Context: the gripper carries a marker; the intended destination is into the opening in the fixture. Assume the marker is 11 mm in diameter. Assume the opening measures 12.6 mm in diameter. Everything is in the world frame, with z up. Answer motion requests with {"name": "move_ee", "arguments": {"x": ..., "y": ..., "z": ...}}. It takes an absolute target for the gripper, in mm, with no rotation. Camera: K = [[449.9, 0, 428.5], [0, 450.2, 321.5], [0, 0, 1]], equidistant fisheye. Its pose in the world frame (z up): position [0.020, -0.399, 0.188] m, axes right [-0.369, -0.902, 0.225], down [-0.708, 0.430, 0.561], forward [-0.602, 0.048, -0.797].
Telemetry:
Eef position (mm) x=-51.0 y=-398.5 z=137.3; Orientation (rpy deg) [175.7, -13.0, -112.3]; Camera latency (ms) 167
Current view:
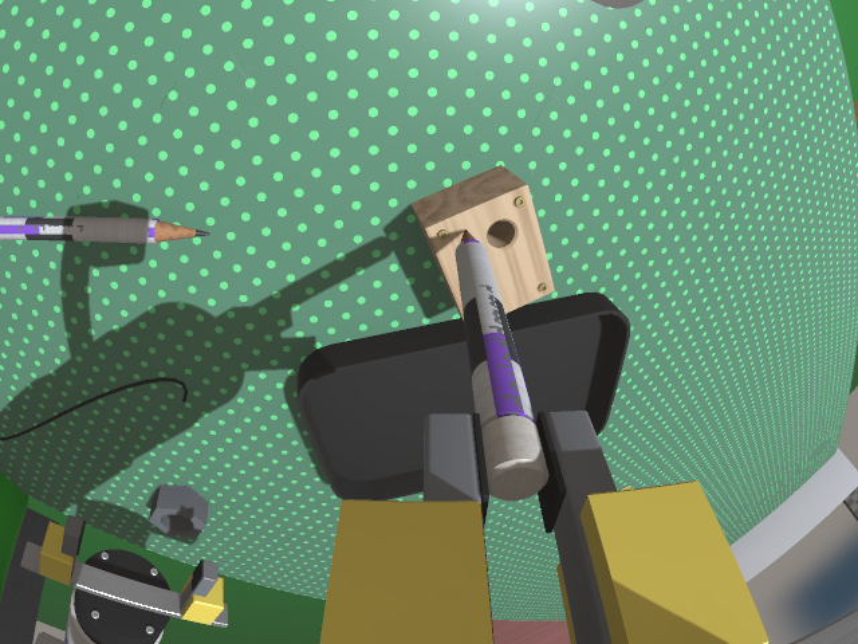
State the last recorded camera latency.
167 ms

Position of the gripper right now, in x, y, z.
x=-51.0 y=-398.5 z=137.3

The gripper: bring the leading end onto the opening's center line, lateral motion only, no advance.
{"name": "move_ee", "arguments": {"x": -60.8, "y": -412.1, "z": 137.3}}

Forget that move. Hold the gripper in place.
{"name": "move_ee", "arguments": {"x": -51.0, "y": -398.5, "z": 137.3}}
